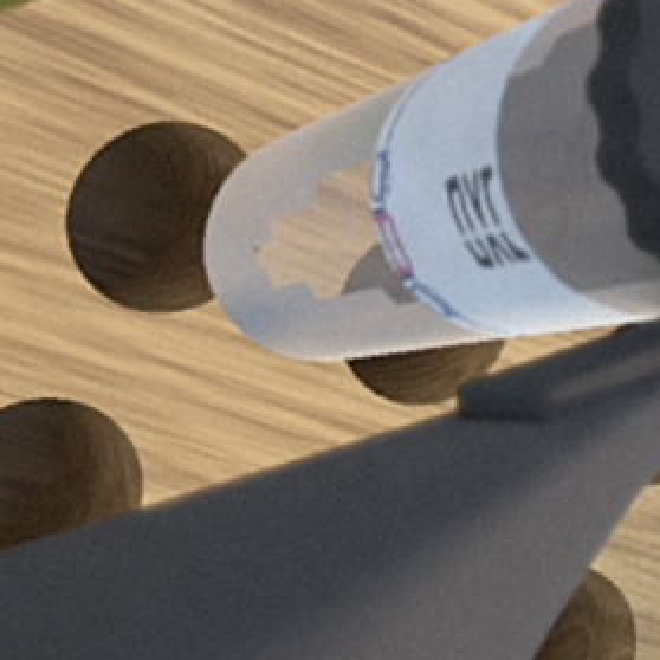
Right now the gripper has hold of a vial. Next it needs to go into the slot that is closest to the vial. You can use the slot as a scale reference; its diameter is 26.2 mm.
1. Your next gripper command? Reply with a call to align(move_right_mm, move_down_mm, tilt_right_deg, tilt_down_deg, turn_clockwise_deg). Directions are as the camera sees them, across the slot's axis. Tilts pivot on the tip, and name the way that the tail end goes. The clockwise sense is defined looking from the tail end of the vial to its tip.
align(0.7, -1.2, 2, 7, 0)
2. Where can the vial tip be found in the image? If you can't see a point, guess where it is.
(322, 244)
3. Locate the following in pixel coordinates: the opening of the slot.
(169, 216)
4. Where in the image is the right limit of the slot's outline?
(267, 214)
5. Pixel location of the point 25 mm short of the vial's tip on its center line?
(394, 223)
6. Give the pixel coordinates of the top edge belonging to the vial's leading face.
(323, 141)
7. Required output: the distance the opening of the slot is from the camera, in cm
30.5 cm
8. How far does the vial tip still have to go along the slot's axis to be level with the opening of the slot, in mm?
Unclear when looking along the axis: about 54 to 86 mm. A side view would help.
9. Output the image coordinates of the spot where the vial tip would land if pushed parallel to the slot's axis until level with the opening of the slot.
(163, 225)
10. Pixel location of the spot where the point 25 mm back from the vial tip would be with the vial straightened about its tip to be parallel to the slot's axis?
(401, 253)
